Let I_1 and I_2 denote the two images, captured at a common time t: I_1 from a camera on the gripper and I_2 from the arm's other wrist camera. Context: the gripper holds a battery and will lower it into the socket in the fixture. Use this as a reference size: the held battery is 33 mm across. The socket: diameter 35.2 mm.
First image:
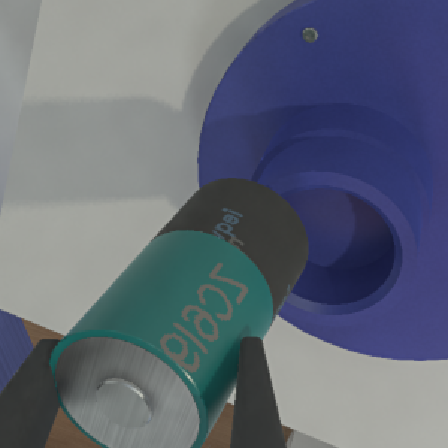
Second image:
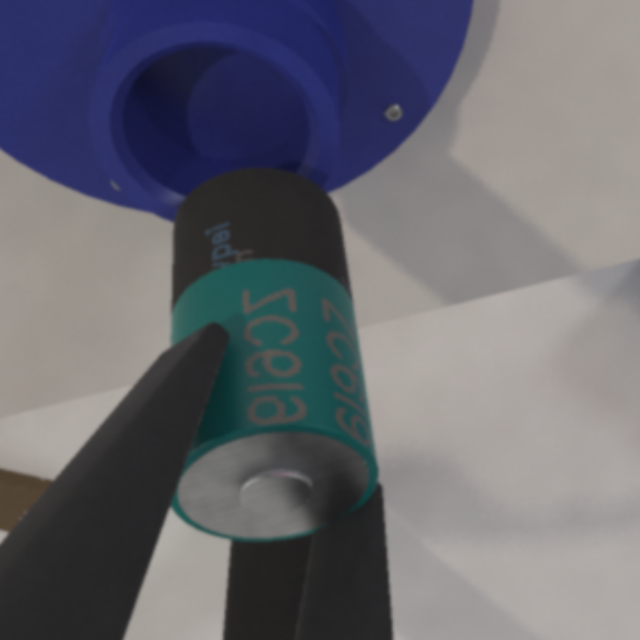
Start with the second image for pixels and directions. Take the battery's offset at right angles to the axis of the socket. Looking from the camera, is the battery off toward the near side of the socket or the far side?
Far side
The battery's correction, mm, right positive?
-10 mm
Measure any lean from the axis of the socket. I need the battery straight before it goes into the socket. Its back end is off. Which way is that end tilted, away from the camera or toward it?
Away from the camera.
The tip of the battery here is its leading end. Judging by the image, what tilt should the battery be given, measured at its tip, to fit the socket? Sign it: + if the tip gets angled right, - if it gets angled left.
5.3°
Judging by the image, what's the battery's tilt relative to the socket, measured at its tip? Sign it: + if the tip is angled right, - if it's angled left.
-5.3°
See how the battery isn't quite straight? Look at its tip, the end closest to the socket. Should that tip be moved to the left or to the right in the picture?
Right
